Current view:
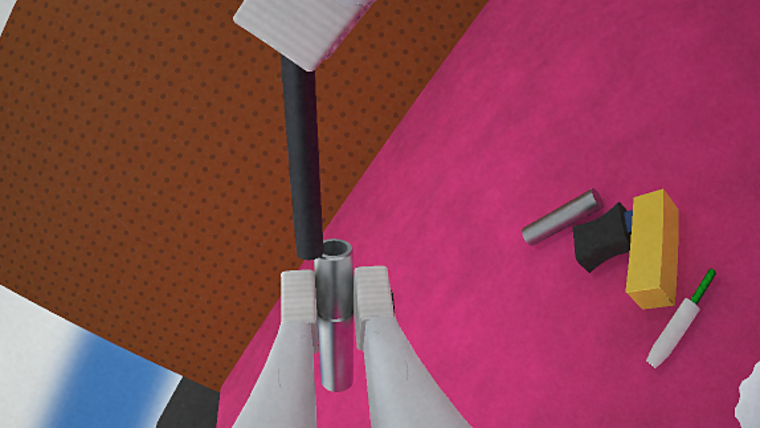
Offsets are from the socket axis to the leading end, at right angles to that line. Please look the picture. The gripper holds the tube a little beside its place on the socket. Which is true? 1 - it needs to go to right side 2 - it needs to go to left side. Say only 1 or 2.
1
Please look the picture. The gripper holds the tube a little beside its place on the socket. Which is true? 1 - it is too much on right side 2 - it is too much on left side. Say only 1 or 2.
2
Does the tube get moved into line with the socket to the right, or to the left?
right
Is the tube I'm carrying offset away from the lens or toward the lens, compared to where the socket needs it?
It's offset toward the lens.
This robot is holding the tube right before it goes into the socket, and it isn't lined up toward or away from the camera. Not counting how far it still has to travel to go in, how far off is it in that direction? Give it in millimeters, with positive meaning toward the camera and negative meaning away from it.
+3.0 mm
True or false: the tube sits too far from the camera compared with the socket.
False
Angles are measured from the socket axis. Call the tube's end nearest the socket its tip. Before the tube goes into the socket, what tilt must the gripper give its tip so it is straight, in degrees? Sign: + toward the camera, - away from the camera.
+2°
